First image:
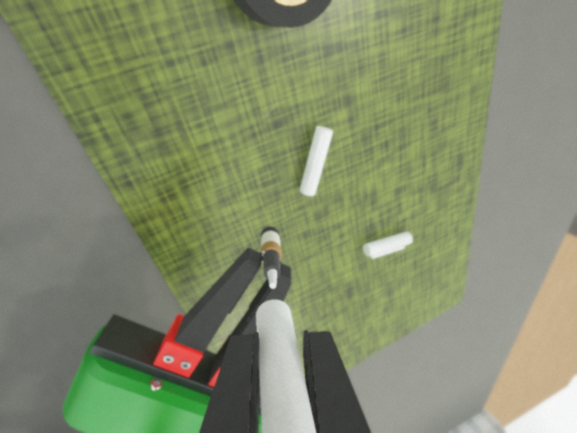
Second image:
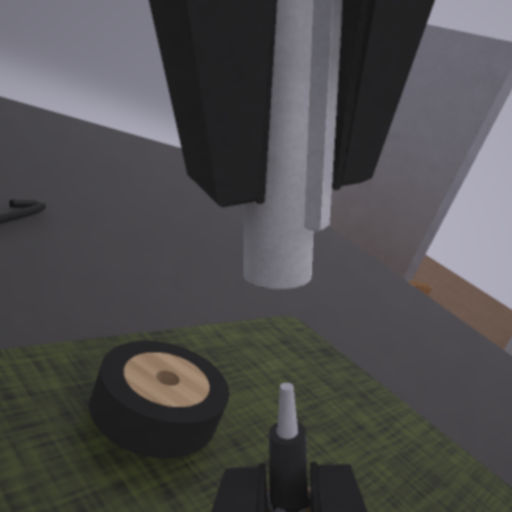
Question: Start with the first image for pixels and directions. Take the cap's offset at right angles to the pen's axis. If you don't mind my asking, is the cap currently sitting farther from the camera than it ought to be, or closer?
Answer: closer
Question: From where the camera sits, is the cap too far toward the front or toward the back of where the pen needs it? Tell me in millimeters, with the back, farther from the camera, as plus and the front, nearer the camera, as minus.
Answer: -1.4 mm
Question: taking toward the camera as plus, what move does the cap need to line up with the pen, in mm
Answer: -1.4 mm
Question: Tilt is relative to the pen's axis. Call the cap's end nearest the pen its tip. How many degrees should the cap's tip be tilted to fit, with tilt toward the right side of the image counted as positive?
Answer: 2.7°
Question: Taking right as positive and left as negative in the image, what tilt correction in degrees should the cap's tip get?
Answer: 2.7°
